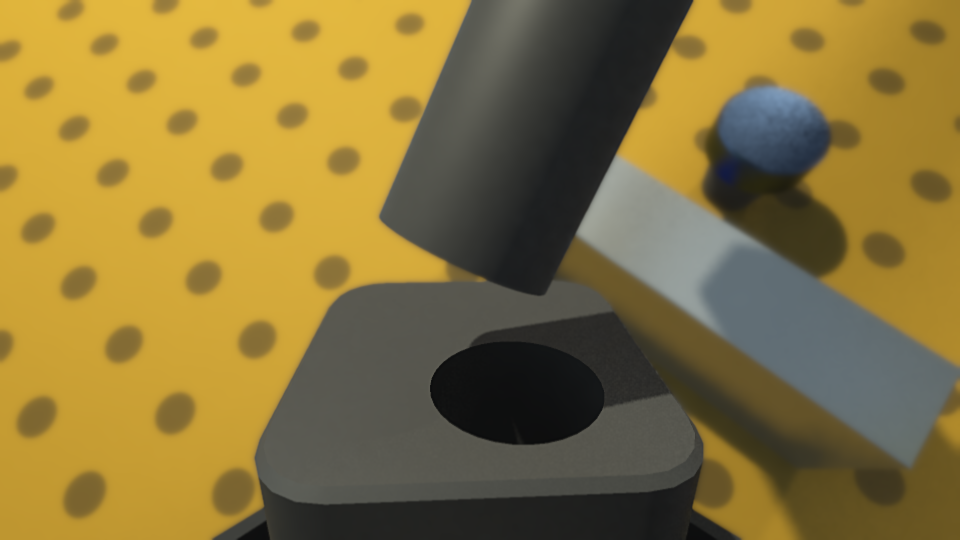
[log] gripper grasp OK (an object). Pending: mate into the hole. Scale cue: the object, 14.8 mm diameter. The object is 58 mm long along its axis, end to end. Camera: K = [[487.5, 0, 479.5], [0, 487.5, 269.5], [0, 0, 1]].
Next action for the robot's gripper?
Tilt the object's back end 24° to the left and 12° toward the viewer, pivoting on its leading end. Move the object 4.7 mm to the right and 1.2 mm toward the viewer. Then slide it straight in.
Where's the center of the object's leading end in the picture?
(463, 252)
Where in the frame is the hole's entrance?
(516, 384)
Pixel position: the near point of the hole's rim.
(520, 445)
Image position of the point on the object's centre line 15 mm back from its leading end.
(545, 77)
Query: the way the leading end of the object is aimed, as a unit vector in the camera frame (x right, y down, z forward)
[-0.43, 0.89, 0.16]
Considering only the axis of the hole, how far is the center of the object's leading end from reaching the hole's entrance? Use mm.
11.8 mm
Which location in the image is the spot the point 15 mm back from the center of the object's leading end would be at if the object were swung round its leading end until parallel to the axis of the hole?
(463, 51)
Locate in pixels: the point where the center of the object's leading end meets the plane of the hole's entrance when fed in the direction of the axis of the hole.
(464, 375)
